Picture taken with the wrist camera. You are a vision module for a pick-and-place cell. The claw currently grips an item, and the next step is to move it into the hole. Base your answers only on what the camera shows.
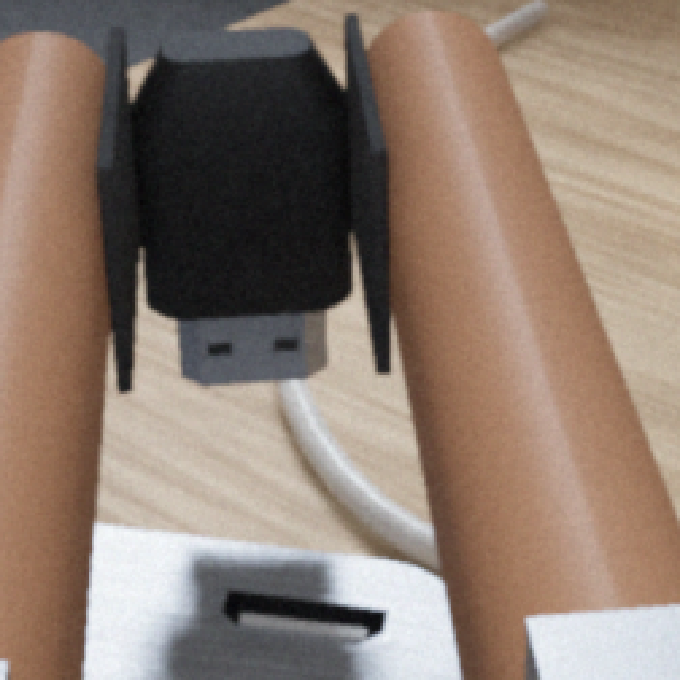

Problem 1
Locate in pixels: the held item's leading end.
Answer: [254, 371]
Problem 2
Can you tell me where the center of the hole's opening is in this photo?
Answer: [303, 618]
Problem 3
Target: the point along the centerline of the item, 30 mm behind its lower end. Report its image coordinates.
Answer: [238, 88]
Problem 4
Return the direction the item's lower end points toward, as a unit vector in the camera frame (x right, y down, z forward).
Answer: [0.02, 0.90, 0.43]
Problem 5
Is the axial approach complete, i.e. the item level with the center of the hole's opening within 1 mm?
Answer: No
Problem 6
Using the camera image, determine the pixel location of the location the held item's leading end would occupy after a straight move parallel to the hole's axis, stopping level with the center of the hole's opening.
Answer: [252, 474]
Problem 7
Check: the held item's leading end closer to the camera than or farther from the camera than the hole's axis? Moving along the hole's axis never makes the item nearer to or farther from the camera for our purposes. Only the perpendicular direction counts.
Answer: Farther
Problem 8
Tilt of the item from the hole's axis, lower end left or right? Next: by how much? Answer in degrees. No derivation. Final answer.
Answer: Right, 3.7 degrees
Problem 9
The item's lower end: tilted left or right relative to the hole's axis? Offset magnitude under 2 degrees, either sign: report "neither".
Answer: Right
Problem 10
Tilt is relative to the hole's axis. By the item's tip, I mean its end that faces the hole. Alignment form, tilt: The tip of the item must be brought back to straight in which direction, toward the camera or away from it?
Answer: The tip must be brought back 1.9° toward the camera.
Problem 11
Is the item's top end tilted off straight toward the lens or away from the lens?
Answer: Toward the lens, 1.9 degrees.
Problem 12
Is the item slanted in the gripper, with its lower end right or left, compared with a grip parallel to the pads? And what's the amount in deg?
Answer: 0.0 degrees
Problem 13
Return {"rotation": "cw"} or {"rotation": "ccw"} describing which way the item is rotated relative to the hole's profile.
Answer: {"rotation": "ccw"}
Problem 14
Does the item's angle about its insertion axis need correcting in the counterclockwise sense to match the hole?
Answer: No.
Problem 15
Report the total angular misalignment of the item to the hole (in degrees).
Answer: 4.1 degrees
